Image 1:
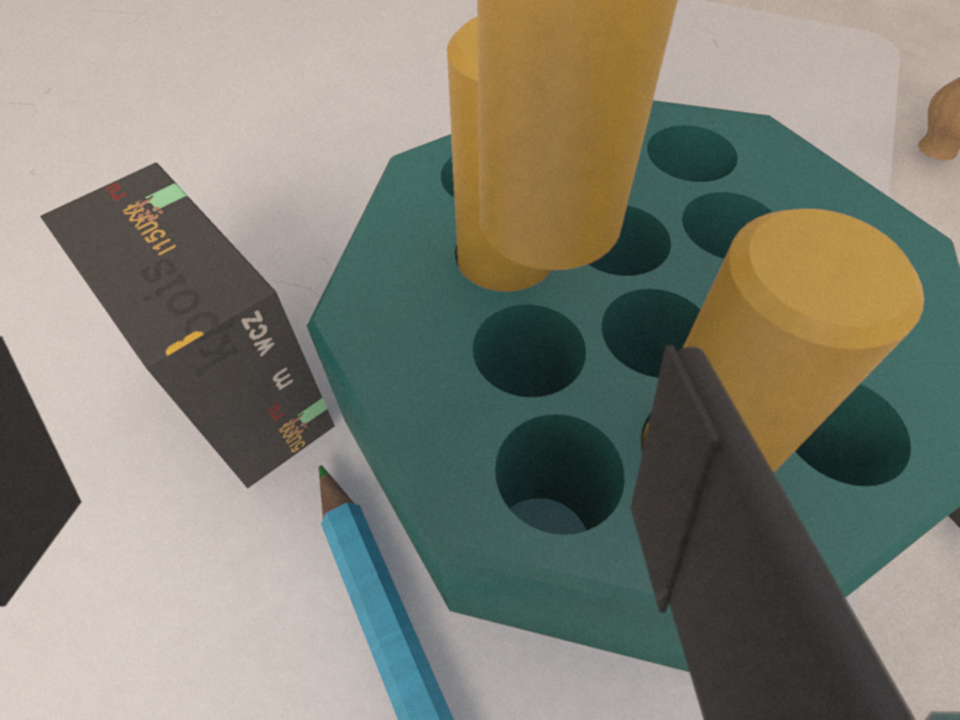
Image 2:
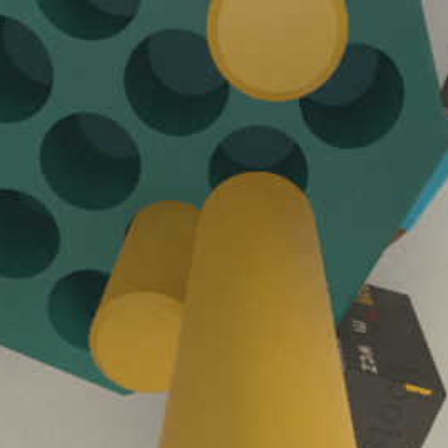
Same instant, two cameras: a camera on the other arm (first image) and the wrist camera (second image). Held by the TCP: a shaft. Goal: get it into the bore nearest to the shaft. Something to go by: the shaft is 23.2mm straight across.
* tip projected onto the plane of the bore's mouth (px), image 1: [534, 350]
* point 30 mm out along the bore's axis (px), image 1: [539, 250]
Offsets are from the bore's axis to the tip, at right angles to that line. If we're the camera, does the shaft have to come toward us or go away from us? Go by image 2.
away from us
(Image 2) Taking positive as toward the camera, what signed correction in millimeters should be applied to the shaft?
-1.2 mm
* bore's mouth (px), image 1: [529, 348]
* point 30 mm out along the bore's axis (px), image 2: [258, 218]
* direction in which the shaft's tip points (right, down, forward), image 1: [0.01, 0.56, 0.83]
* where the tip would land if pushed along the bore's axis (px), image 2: [257, 170]
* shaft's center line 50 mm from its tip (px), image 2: [257, 348]
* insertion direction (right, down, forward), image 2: [0.00, -0.45, 0.89]
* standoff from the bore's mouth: 36.3 mm
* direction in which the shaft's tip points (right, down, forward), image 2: [0.00, -0.45, 0.89]
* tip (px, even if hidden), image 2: [257, 224]
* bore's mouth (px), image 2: [258, 175]
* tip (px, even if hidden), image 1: [549, 225]
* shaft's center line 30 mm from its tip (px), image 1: [569, 49]
